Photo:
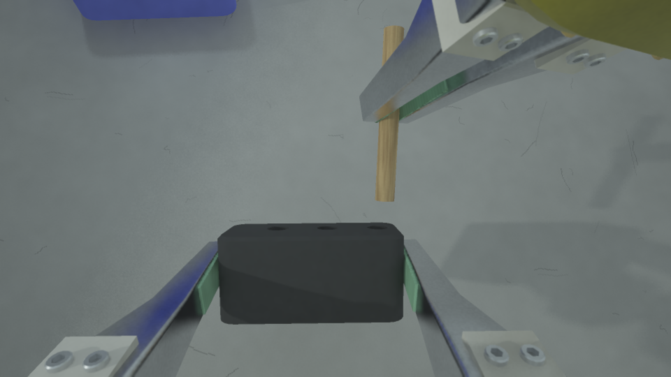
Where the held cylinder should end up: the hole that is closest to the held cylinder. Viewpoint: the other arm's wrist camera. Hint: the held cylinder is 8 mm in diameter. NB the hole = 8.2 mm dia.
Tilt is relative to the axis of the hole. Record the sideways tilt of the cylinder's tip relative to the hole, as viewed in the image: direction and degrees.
Left, 3°

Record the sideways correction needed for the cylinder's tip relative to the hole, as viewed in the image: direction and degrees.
Right, 3°

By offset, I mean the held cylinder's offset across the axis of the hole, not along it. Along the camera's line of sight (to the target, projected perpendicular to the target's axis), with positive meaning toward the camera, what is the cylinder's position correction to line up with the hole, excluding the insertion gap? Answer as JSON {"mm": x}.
{"mm": 5.3}

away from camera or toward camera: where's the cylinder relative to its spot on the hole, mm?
away from camera, 5.3 mm

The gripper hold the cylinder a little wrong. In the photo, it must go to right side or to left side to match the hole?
Left side
